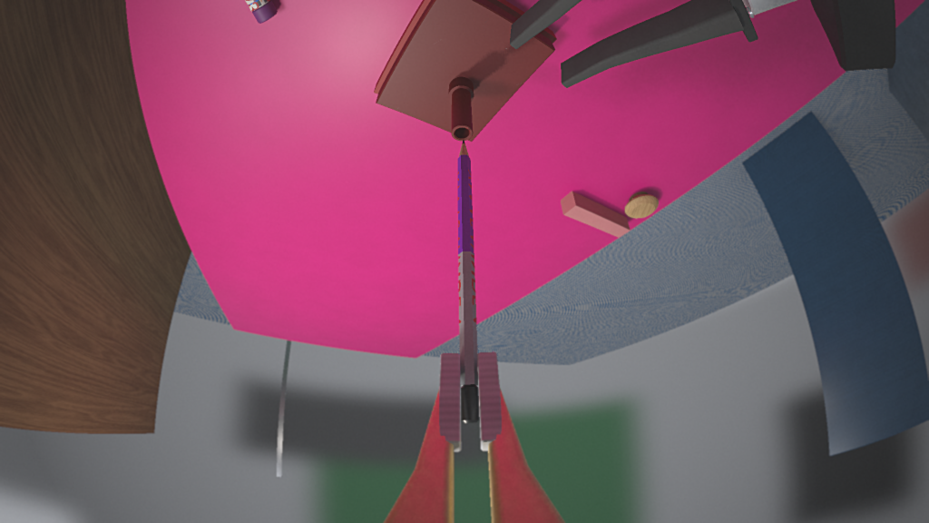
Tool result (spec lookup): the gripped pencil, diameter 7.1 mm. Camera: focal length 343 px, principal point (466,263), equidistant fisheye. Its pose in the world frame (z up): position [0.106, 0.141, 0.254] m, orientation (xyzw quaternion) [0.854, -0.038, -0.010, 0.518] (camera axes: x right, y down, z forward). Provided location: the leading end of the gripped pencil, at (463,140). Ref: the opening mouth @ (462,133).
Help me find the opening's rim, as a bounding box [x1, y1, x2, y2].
[454, 128, 469, 139]
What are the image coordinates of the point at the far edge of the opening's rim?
(462,139)
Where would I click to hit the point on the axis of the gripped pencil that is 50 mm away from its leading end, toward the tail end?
(465,209)
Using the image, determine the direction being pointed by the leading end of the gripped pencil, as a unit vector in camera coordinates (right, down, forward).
[-0.02, -0.89, 0.46]
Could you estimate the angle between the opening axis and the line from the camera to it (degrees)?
40.7°
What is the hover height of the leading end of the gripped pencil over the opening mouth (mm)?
5.8 mm
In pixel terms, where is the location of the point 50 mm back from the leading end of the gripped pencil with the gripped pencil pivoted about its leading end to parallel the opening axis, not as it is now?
(465,209)
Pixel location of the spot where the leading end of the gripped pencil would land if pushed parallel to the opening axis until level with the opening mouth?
(463,133)
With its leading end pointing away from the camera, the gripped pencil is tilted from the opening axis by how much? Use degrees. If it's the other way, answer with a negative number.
0.0
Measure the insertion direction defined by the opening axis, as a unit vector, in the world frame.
[0.00, 0.00, -1.00]
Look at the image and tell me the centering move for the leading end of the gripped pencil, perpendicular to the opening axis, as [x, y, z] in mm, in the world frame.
[-0.7, 0.1, 0.0]
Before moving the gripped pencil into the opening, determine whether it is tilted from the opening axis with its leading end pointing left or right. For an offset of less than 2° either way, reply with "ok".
ok
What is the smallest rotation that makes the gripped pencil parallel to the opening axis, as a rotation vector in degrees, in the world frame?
[0, 0, 0]
